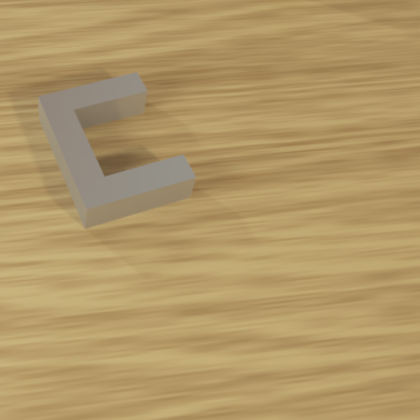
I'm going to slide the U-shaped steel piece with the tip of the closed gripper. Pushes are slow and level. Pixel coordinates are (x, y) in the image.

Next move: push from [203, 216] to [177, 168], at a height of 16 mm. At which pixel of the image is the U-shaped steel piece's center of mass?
[101, 148]

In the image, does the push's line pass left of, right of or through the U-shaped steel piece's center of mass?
Right of it

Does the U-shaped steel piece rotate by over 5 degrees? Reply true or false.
true
